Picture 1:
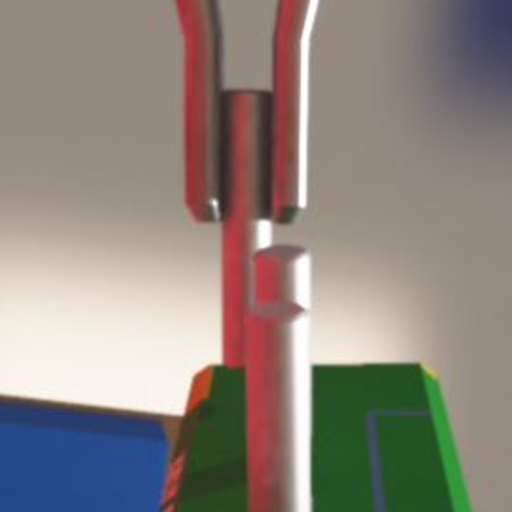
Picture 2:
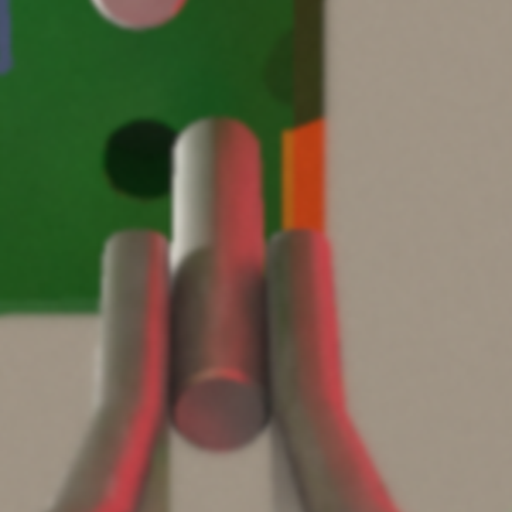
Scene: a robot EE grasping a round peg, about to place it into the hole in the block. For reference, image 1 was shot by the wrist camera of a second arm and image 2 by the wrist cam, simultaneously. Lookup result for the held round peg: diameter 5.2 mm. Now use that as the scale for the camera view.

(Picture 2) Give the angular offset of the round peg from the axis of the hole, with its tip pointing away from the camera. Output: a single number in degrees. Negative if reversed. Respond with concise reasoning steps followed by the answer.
If it were straight, the round peg would be seen about 22° from end-on
It's seen about 28° from end-on
Its tail end leans 28 - 22 = 6° farther from the camera, so its tip points closer to the camera
Answer: -6

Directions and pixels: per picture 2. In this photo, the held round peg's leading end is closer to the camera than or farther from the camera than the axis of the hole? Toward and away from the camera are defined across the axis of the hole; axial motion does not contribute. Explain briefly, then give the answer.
Picture 2: tip at (217, 152), hole at (146, 161)
Picture 1: tip at (245, 364), hole at (287, 392)
Let g be the gap along the axis, d the offset away from picture 2's camera, and s the offset to the right in picture 2
s ≈ 4.5 mm
In picture 2 it looks -0.6 mm out along the axis: 0.37 g + 0.93 d - 0.04 s = -0.6
In picture 1 it looks 3.0 mm out along the axis: 0.94 g + 0.35 d = 3.0
Solving: g = 3.9 mm, d = -2.0 mm
Answer: Closer

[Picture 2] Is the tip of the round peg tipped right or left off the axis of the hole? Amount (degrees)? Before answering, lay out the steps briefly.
Tip at (217, 152)
20 mm back along its center line: (219, 325)
If it were straight, that would be at (227, 289)
The difference has a component of 8.9 px left
At about 18.56 px/mm, that's 8.9 / 18.56 = 0.5 mm
Its tail end leans asin(0.5 / 20) = 1° that way, so its tip points right
Answer: Right, 1°

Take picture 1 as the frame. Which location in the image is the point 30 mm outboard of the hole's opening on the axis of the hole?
(284, 114)

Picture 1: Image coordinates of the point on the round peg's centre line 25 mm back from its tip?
(247, 125)

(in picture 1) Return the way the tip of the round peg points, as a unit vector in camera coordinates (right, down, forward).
[-0.02, 0.96, 0.27]

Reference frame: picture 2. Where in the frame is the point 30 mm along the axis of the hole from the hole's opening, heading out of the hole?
(145, 377)

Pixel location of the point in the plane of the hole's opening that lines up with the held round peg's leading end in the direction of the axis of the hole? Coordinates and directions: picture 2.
(216, 129)

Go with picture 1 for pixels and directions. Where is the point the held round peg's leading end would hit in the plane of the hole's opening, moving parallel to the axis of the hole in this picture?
(246, 399)

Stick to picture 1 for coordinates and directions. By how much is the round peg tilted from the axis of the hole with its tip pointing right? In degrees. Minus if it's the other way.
-2

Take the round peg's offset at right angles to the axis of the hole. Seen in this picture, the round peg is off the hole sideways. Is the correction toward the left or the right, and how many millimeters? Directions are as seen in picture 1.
Toward the right, 4.5 mm

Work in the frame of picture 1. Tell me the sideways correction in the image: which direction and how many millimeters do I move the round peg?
Right, 4.5 mm
